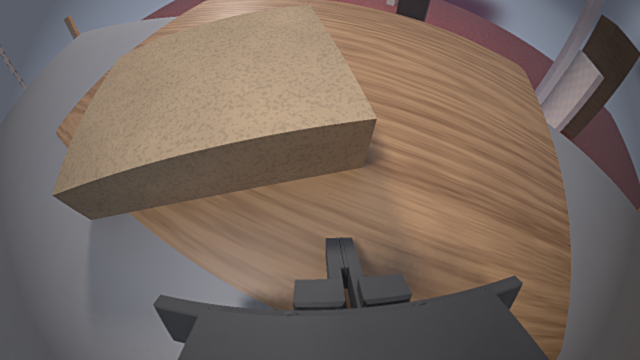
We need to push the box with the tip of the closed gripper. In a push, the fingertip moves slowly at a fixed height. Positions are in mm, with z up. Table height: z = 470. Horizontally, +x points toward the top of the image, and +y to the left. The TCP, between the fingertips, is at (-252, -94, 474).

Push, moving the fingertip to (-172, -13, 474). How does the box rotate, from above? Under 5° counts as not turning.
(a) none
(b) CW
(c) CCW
a
